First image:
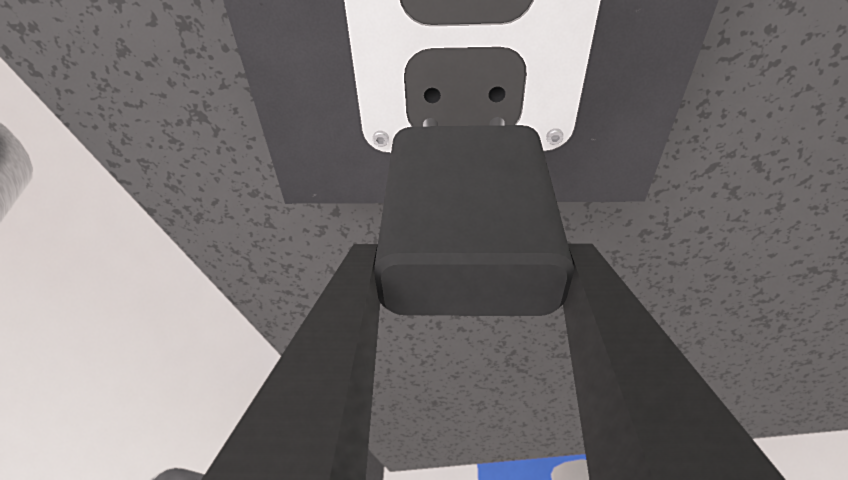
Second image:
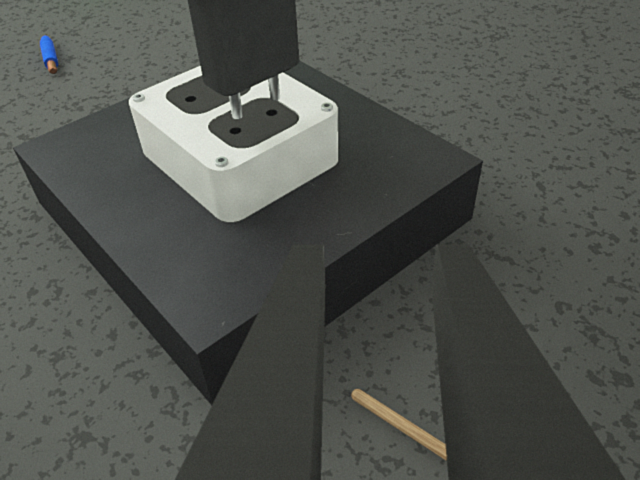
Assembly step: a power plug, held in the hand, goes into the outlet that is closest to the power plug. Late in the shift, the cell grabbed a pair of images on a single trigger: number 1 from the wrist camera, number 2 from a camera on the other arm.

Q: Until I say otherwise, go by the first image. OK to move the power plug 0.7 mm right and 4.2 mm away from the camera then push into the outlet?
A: No. That move goes the wrong way. Shift the power plug 0.7 mm right and 4.2 mm toward the camera. Then slide it straight in.

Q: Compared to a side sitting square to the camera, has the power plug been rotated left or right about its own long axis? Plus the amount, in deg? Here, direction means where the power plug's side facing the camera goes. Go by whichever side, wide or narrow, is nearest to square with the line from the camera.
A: 4 degrees right
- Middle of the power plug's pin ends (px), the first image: [463, 123]
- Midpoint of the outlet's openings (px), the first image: [464, 95]
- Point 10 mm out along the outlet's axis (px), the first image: [465, 112]
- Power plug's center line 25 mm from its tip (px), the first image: [466, 175]
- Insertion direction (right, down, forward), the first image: [0.03, -0.69, 0.72]
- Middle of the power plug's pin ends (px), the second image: [256, 107]
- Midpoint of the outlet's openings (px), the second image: [253, 121]
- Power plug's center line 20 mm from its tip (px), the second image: [251, 62]
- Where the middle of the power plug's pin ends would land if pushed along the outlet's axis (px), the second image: [259, 126]
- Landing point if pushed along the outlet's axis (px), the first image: [462, 108]

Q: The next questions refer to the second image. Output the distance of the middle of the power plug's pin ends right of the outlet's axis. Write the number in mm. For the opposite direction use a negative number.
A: +2.0

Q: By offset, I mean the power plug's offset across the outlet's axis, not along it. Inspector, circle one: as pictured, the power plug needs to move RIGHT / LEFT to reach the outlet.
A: Left

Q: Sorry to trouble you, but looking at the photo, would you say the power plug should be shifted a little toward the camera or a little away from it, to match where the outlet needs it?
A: away
